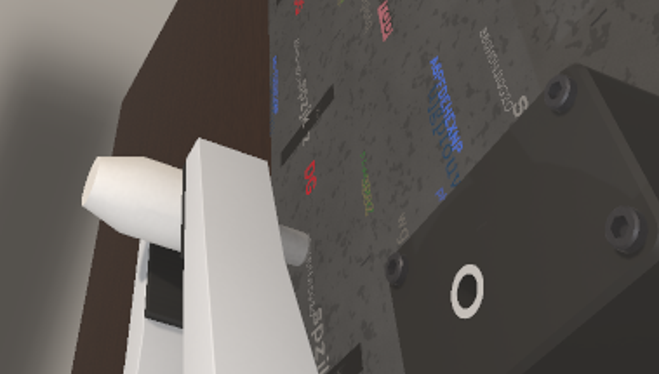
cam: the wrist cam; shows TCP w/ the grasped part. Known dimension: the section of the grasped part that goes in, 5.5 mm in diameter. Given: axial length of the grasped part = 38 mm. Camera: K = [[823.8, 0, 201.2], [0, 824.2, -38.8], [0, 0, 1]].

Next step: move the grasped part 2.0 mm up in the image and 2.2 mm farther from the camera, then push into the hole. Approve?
Yes. It's already straight, so go ahead.
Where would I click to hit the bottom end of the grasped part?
(305, 250)
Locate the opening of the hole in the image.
(467, 291)
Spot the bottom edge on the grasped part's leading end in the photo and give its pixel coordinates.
(302, 262)
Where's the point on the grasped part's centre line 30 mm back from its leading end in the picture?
(137, 195)
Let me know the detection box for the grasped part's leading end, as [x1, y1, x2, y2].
[299, 239, 310, 262]
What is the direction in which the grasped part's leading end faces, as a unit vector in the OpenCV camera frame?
[0.91, 0.36, 0.19]
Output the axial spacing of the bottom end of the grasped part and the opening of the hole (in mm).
32.6 mm
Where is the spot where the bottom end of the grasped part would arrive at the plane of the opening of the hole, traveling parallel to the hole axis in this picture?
(472, 305)
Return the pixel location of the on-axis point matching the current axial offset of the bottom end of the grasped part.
(303, 236)
